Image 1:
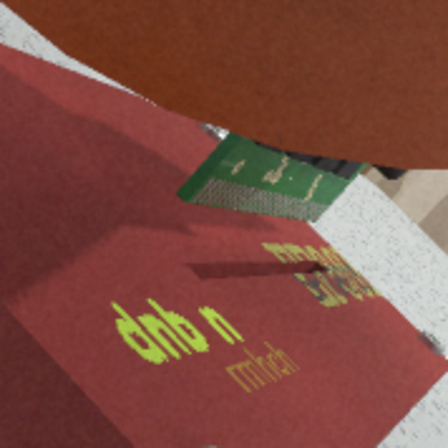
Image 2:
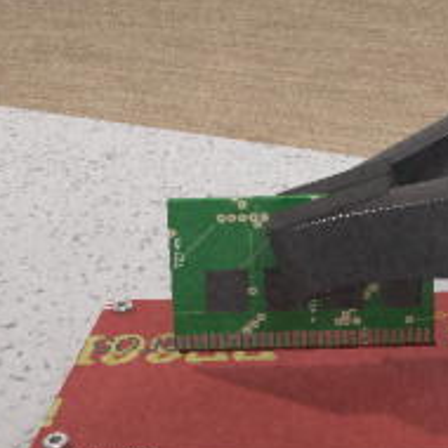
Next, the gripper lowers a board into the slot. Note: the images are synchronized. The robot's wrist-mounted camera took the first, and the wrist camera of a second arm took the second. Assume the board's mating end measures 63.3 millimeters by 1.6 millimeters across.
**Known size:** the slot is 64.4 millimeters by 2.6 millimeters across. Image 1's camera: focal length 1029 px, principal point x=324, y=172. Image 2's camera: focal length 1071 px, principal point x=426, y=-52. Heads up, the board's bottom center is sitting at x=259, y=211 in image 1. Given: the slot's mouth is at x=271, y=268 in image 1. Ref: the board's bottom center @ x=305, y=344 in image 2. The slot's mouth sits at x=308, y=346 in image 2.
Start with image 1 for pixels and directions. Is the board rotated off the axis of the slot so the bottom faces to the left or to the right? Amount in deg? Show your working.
Bottom at x=259, y=211
10 mm back along its center line: x=306, y=159
If it were straight, that would be at x=306, y=159
The difference has a component of 0.0 px to the right
At about 7.09 px/mm, that's 0.0 / 7.09 = 0.0 mm
Its tail end leans asin(0.0 / 10) = 0° that way
Final answer: 0°
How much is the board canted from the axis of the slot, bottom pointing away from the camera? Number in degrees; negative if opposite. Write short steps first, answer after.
If it were straight, the board would be seen about 81° from end-on
It's seen about 81° from end-on
Its tail end leans 81 - 81 = 0°
Final answer: 0
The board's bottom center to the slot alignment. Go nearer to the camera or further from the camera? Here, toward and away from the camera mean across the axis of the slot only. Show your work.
Image 1: bottom at x=259, y=211, slot at x=271, y=268
Image 2: bottom at x=305, y=344, slot at x=308, y=346
Let g be the gap along the axis, d the offset away from image 1's camera, and s the offset to the right in image 1
s ≈ -6.6 mm
In image 1 it looks 4.7 mm out along the axis: 0.98 g + 0.19 d = 4.7
In image 2 it looks -0.7 mm across the axis (right is positive): -0.99 d - 0.13 s = -0.7
Solving: g = 4.5 mm, d = 1.6 mm
Final answer: Nearer
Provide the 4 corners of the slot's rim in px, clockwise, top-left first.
x=184, y=262, x=317, y=261, x=328, y=271, x=201, y=279
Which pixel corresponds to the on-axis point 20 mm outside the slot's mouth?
x=366, y=162
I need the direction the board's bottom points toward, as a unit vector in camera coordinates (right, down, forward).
[-0.67, 0.74, 0.09]
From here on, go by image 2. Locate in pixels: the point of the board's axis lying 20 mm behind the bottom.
x=303, y=268
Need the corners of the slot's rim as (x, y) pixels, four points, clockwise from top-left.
x=181, y=347, x=435, y=340, x=435, y=346, x=179, y=353
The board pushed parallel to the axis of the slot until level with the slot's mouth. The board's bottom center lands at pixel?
x=306, y=361
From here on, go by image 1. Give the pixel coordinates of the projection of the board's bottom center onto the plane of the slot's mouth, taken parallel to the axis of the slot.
x=238, y=235
